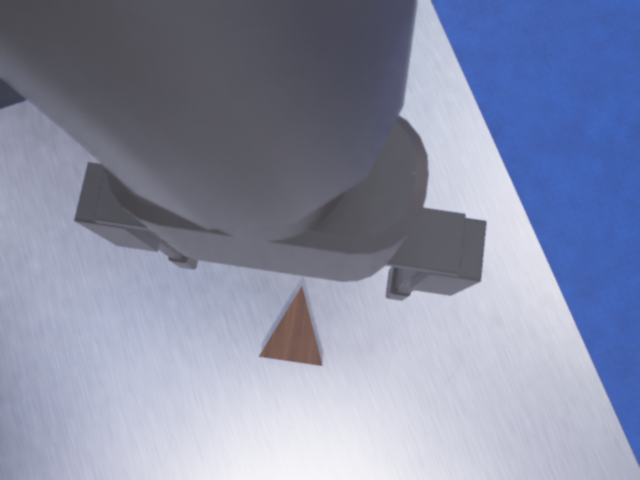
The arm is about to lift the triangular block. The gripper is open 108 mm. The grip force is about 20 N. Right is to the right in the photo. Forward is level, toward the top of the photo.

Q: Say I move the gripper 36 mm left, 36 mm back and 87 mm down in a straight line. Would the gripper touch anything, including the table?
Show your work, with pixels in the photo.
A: Path of the gripper's tip: [292, 269] to [245, 338]
Height above the table: 122 mm to 35 mm
Nothing is in the way.
Answer: No
